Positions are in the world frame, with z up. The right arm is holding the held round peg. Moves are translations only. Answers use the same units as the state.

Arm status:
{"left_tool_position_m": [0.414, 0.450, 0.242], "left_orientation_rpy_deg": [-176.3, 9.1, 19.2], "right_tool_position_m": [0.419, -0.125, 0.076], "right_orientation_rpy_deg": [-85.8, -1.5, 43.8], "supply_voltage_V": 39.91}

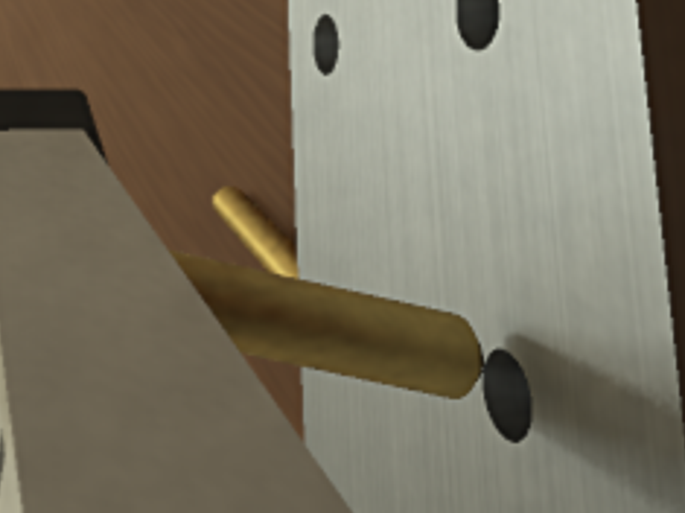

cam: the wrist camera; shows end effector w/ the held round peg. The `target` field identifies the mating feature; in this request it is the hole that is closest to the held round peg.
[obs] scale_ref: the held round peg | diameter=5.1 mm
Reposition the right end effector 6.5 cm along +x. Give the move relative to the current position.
[0.065, 0.000, 0.000]
